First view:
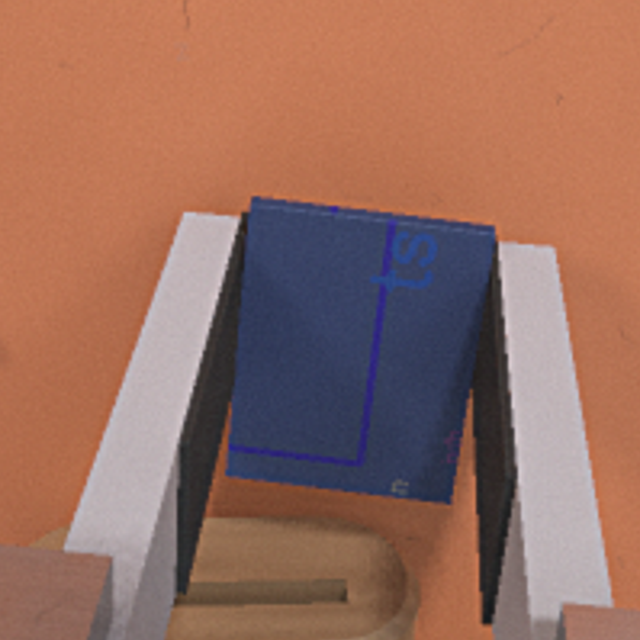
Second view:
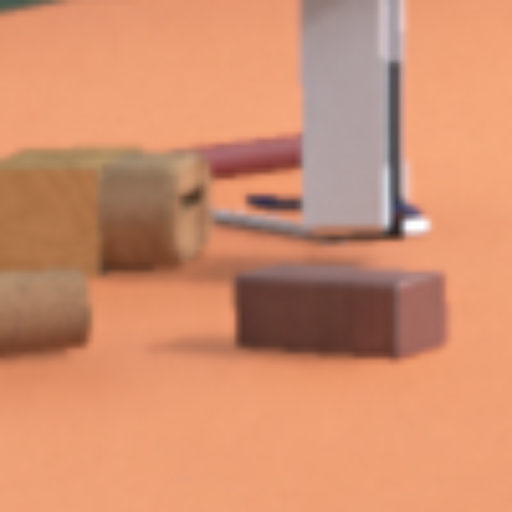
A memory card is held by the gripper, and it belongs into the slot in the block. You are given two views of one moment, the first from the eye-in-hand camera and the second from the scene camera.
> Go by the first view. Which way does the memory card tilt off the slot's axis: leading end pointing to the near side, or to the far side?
near side
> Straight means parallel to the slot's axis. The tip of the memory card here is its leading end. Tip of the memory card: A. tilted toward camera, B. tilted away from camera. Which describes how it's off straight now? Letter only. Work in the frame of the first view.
A
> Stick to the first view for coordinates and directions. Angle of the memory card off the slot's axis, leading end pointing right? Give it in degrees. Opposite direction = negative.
-2
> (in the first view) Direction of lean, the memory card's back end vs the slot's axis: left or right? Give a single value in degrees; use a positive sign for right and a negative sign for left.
2
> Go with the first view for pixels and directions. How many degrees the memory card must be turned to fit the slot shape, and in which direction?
10° counterclockwise
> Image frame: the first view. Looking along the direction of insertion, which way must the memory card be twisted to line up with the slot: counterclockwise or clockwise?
counterclockwise
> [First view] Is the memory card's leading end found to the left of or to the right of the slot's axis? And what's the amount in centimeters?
right, 1.05 cm
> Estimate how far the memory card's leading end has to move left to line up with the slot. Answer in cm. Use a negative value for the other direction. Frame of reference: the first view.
1.05
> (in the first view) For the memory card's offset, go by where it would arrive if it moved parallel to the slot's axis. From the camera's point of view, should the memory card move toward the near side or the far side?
Toward the near side.
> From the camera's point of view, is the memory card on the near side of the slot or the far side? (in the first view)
The far side.
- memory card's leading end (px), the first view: (338, 485)
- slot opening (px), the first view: (232, 593)
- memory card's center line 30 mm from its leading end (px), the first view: (370, 232)
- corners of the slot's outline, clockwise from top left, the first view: (116, 583), (345, 579), (348, 602), (114, 608)
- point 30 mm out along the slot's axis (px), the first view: (245, 368)
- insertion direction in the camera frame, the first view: [-0.08, 0.91, 0.41]
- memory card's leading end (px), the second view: (256, 203)
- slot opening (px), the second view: (191, 198)
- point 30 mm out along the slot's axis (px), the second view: (337, 196)
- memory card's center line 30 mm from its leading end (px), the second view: (405, 210)
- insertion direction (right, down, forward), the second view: [-0.96, 0.00, 0.27]
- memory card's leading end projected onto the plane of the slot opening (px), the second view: (182, 204)
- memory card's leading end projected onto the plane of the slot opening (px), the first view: (328, 591)
